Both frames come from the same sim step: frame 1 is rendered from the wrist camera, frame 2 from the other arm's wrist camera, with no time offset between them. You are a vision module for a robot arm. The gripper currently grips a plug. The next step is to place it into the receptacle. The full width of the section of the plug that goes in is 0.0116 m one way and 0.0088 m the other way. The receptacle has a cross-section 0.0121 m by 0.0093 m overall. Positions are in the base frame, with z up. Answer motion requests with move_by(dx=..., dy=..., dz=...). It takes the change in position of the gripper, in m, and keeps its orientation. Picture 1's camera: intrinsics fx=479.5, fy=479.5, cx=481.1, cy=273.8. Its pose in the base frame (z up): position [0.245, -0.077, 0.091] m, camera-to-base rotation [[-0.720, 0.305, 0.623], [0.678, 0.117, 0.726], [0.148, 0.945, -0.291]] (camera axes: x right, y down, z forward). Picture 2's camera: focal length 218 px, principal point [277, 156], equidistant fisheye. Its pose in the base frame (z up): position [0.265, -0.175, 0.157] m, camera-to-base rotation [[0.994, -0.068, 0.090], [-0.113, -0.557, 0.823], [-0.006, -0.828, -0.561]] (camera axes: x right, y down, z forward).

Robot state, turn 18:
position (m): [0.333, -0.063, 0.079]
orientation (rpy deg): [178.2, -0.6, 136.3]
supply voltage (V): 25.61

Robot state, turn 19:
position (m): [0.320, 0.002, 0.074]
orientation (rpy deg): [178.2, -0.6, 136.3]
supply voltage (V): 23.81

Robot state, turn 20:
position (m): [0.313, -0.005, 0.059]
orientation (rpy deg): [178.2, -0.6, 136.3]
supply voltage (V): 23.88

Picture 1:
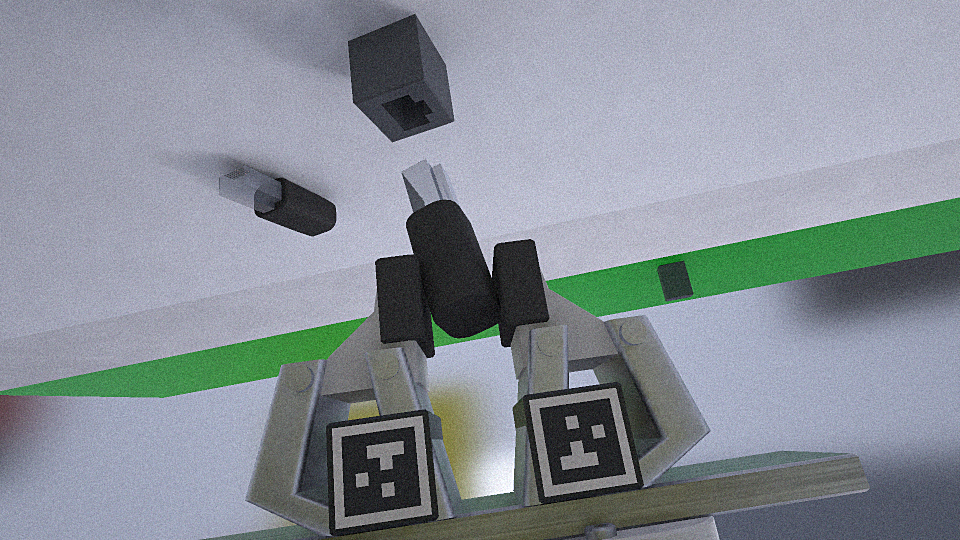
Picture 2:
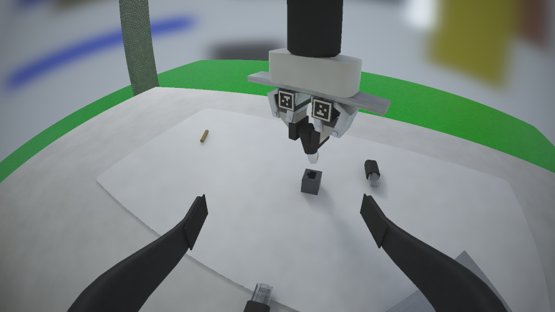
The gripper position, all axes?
[0.313, -0.005, 0.059]
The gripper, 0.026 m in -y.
move_by(dx=0.000, dy=-0.026, dz=0.000)
